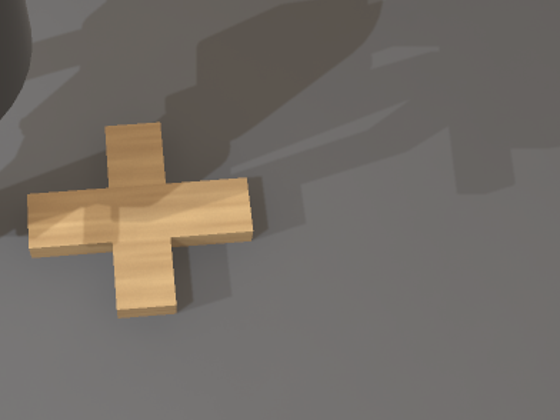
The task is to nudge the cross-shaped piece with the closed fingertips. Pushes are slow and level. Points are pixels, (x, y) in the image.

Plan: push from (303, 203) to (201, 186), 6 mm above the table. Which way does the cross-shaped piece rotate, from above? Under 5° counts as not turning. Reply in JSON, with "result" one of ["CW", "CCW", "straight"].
{"result": "CCW"}
